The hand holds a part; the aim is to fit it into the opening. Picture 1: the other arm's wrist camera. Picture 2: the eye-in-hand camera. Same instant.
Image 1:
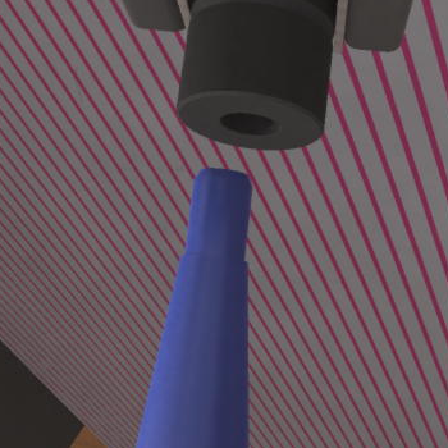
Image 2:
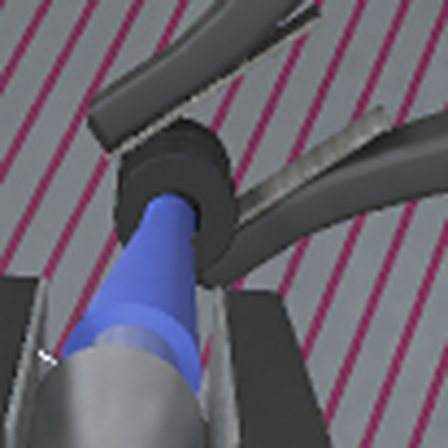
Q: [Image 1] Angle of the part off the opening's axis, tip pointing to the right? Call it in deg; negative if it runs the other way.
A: -1

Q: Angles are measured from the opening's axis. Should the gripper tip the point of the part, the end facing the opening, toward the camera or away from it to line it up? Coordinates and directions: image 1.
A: Away from it
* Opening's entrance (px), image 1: (250, 125)
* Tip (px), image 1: (224, 173)
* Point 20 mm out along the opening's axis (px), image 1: (229, 284)
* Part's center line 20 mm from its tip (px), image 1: (205, 338)
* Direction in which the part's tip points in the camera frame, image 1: [0.10, -0.99, 0.09]
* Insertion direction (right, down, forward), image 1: [0.10, -0.97, 0.21]
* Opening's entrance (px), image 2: (176, 216)
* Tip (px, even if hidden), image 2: (170, 216)
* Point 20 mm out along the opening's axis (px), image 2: (177, 264)
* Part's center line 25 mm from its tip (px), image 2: (150, 295)
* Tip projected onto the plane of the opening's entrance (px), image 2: (169, 202)
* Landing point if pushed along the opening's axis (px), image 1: (231, 122)
